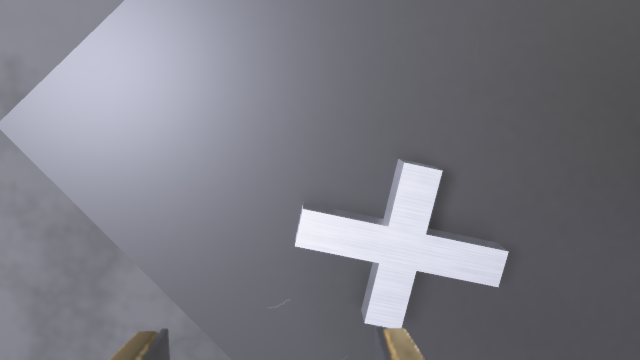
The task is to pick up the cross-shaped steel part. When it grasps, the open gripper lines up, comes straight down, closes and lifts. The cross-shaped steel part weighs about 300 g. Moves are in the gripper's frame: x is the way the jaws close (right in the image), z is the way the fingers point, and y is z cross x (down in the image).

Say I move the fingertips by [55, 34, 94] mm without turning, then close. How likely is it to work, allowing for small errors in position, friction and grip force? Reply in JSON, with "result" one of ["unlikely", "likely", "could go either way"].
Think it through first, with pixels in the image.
Open fingertips: [348, 315] and [461, 313]
Their height above the table: 10 mm
Way in: clear.
The fingers overlap it by 4 mm from their tips.
Width at the pads: 18 mm
Once gripped, the pads press on it head-on.
Weight: about 300 g
Center of mass: [399, 244], 33 mm horizontally from the middle of where it's gripped
The pads can hold that.
Answer: {"result": "likely"}
